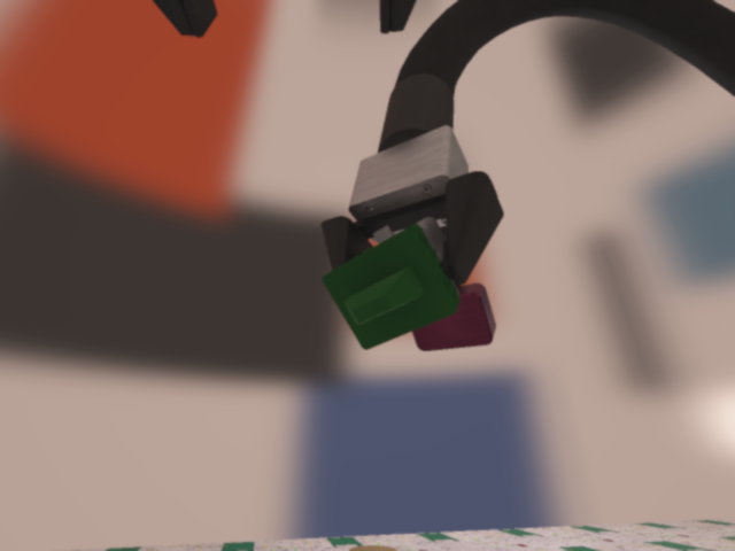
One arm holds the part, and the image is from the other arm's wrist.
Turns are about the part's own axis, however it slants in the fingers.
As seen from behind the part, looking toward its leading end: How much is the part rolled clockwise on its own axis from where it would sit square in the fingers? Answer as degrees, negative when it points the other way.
+13
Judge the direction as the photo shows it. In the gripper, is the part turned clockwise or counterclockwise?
counterclockwise
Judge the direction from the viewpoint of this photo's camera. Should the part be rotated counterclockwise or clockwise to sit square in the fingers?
clockwise
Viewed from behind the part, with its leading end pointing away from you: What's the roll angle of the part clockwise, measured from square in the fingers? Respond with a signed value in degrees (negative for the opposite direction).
+13
